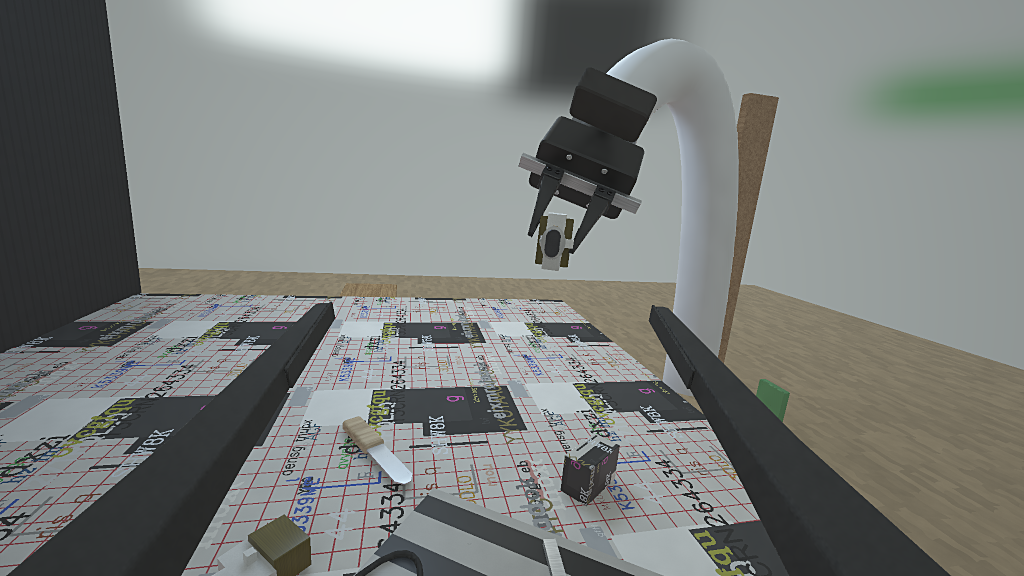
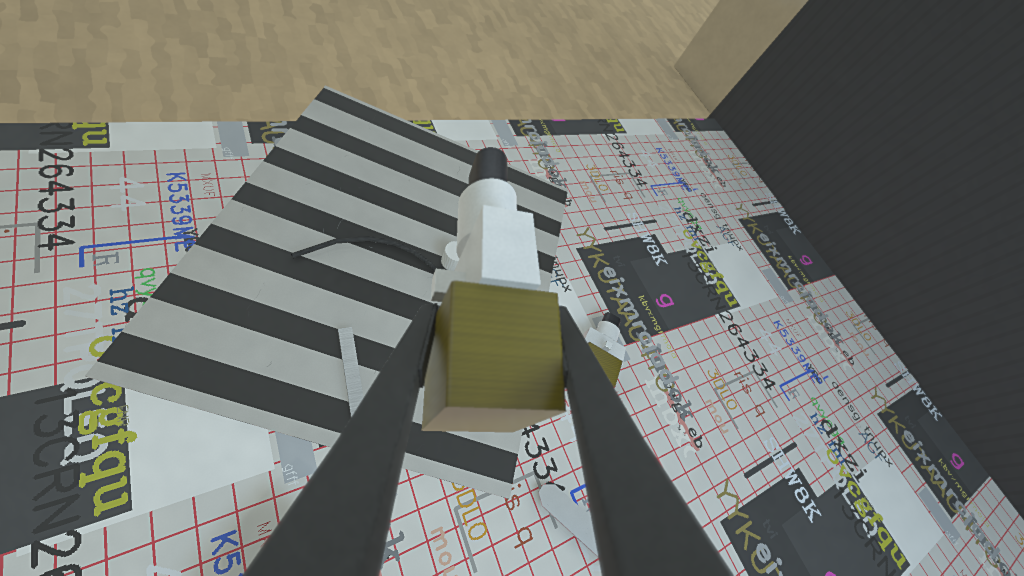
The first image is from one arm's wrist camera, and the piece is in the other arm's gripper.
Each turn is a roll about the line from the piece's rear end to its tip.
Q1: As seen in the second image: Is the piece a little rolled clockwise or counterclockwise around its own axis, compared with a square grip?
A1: clockwise
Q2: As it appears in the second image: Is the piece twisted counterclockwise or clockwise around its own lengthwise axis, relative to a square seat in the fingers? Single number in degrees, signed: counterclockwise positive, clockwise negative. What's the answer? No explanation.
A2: -16
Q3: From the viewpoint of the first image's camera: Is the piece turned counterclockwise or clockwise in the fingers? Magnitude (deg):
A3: 16 degrees counterclockwise
